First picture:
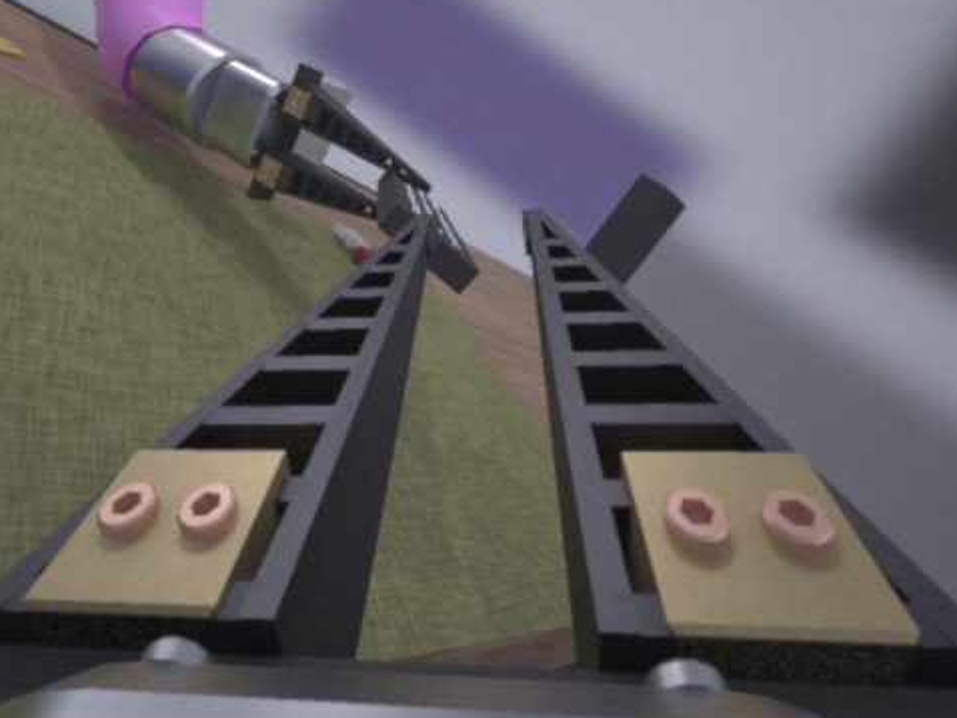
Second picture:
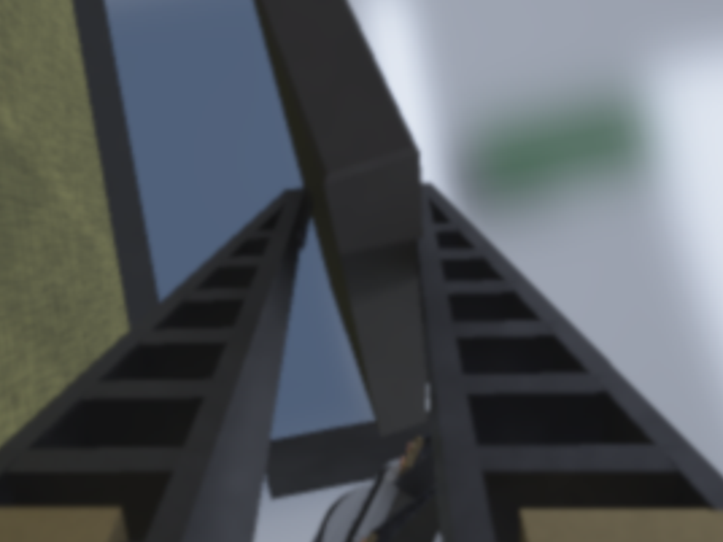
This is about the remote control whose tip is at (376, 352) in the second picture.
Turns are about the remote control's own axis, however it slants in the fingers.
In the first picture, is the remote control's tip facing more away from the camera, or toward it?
toward
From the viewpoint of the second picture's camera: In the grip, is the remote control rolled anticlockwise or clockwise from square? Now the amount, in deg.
18° anticlockwise
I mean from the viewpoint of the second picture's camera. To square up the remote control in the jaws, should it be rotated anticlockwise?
no
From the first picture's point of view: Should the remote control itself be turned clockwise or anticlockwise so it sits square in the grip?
anticlockwise
